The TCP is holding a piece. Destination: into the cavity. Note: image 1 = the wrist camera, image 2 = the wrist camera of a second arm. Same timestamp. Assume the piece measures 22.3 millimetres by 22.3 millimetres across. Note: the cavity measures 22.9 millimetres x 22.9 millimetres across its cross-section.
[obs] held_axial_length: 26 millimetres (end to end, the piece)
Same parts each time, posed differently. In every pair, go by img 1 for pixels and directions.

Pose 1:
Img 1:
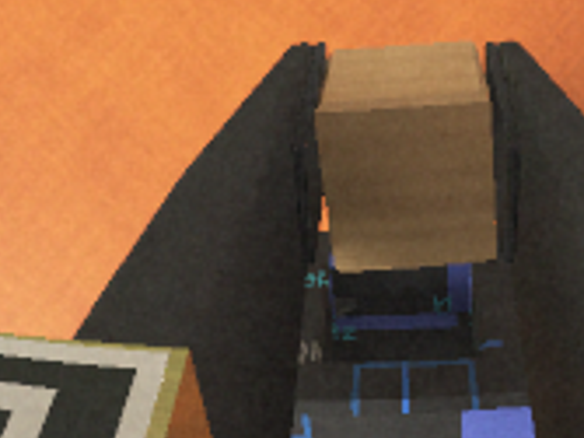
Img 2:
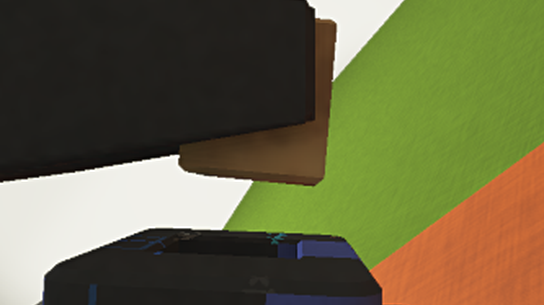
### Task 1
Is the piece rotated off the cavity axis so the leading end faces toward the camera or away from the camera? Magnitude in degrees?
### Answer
3° toward
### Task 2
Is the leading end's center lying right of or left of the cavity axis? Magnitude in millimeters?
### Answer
3 mm right
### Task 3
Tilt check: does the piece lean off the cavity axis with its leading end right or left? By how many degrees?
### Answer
2° right
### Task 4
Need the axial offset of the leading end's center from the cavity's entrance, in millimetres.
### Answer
11

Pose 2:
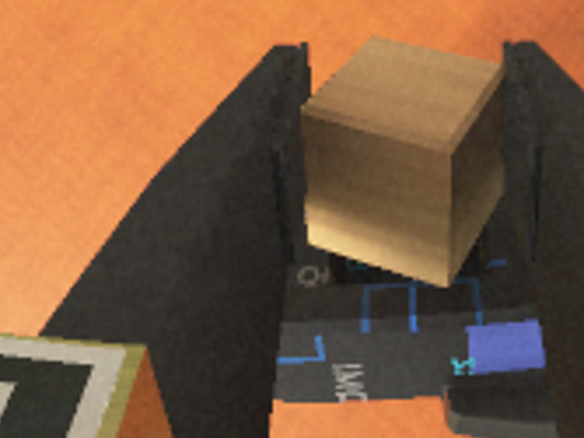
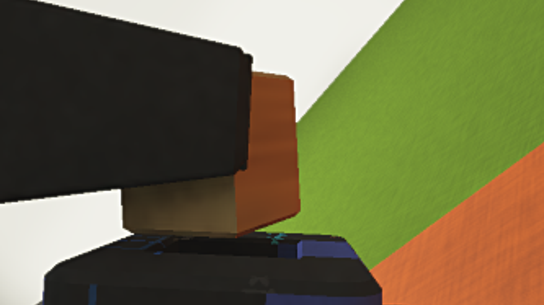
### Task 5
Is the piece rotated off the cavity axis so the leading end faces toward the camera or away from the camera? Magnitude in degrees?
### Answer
5° away
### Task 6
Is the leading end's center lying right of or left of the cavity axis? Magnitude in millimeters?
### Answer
0 mm
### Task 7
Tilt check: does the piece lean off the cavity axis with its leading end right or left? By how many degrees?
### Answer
4° left
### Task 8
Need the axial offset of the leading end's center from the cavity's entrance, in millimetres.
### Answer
3

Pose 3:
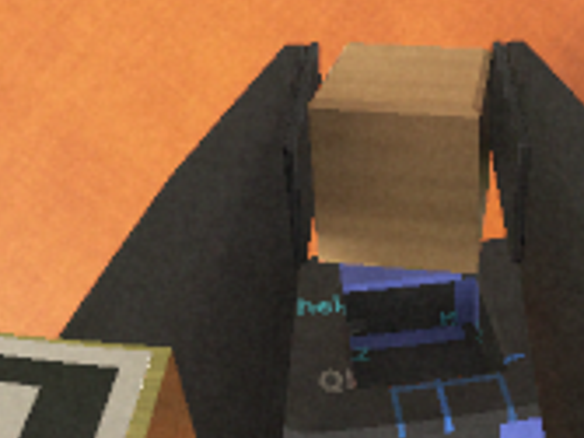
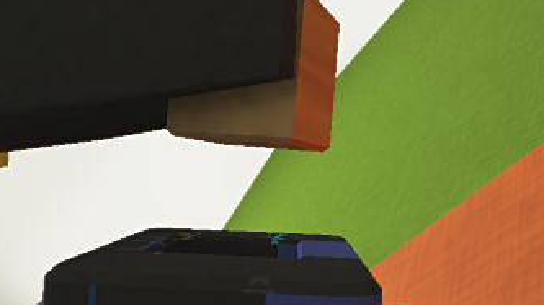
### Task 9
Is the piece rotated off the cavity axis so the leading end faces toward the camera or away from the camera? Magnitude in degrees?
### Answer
3° toward
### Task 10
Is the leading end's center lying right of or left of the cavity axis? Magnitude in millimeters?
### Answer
2 mm left
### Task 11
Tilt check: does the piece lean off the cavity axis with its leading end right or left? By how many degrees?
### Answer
0°
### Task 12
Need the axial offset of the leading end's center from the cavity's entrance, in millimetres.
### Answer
18

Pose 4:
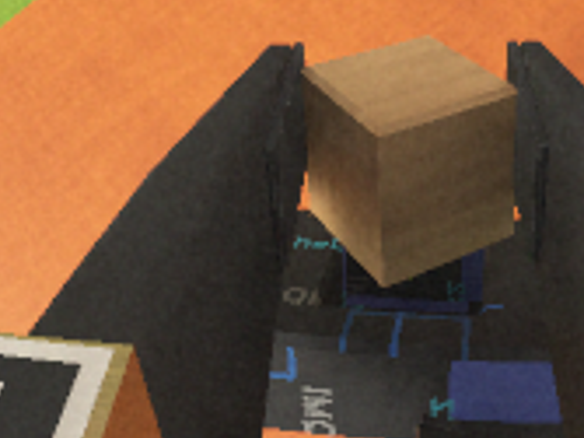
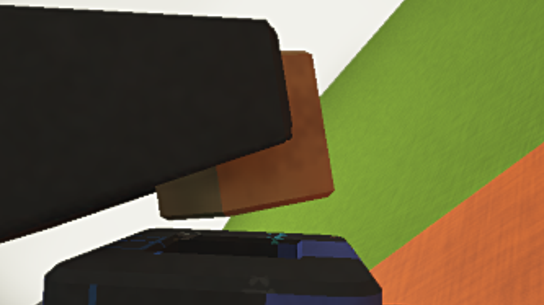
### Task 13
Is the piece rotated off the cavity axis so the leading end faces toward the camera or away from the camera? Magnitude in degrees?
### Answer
11° away
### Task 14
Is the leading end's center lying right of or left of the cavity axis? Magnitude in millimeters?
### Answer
0 mm
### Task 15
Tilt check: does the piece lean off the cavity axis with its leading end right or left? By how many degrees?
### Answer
1° right
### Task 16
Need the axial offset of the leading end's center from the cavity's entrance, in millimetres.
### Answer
6
